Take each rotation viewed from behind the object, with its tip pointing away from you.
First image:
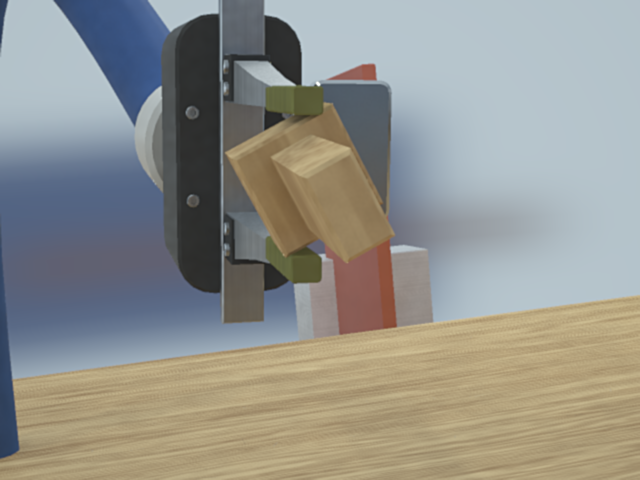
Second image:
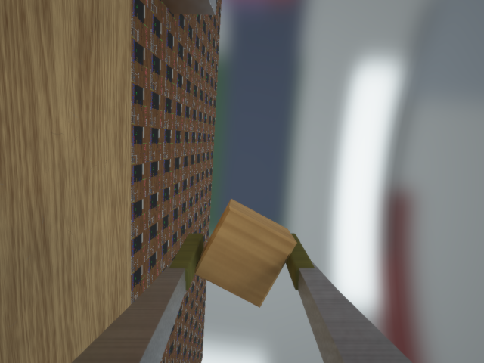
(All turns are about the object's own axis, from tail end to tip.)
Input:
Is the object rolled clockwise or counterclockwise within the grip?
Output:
clockwise

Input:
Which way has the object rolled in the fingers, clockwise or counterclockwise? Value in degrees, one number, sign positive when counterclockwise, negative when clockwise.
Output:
-28
